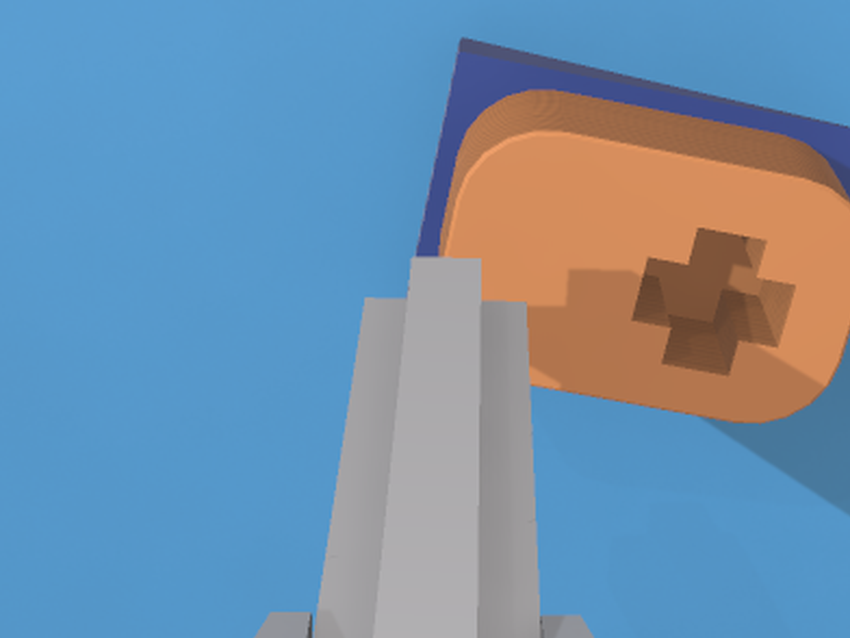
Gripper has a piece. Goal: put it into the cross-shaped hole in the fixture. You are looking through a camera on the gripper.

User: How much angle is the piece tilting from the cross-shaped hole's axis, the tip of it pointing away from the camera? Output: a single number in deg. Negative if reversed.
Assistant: -1.4
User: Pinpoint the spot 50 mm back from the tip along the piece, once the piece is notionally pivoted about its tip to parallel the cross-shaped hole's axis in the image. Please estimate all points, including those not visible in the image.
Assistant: (435,567)
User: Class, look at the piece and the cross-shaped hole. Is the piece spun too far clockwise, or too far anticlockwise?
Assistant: anticlockwise
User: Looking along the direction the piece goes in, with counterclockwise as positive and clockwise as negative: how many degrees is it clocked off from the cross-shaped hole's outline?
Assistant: 10.1°
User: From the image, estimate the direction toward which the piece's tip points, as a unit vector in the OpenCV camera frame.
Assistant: [0.00, -0.37, 0.93]
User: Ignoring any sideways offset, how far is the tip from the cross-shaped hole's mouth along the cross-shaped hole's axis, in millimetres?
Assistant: 22 mm
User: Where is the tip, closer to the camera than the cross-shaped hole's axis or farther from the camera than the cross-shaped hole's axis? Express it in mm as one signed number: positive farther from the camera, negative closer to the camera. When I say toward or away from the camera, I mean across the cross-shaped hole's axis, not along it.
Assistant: -12
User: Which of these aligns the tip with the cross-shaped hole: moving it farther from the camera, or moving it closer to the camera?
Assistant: farther
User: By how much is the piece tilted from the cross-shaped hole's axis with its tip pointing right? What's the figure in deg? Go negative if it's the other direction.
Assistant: 0.6
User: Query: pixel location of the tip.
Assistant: (445,325)
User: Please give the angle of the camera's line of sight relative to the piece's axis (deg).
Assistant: 26.9°
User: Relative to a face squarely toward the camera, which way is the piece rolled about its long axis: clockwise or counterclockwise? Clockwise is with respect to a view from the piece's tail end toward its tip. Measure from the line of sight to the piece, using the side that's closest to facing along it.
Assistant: counterclockwise
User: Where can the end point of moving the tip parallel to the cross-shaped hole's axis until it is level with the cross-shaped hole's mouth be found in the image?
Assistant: (448,252)
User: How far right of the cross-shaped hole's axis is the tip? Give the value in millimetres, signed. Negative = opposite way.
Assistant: -33
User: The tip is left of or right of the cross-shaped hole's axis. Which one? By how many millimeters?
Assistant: left, 33 mm
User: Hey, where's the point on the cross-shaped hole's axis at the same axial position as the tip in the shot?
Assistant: (737,380)
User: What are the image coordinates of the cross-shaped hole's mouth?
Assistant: (713,302)
